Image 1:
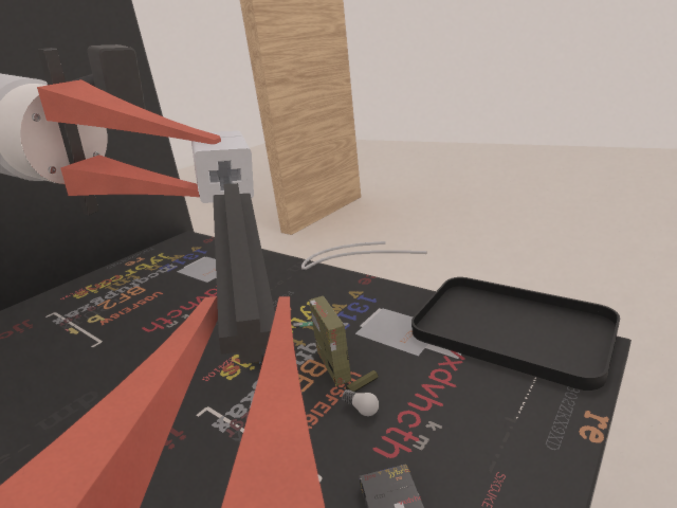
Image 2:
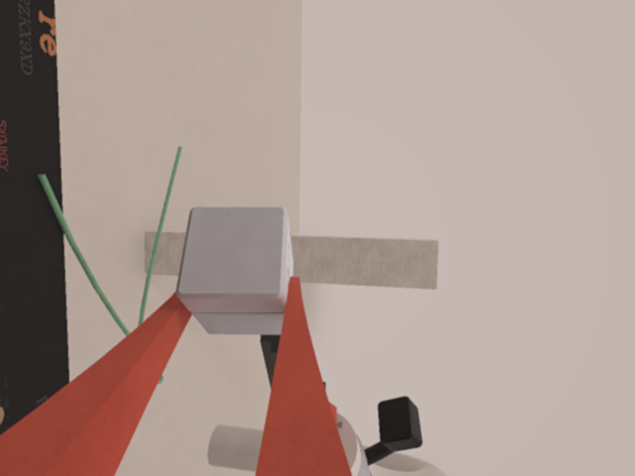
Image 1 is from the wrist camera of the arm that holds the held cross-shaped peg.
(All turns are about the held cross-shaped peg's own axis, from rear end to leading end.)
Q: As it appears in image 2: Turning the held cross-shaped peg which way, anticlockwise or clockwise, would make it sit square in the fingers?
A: Clockwise
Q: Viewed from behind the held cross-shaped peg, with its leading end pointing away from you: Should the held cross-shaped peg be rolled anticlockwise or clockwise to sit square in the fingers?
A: Anticlockwise
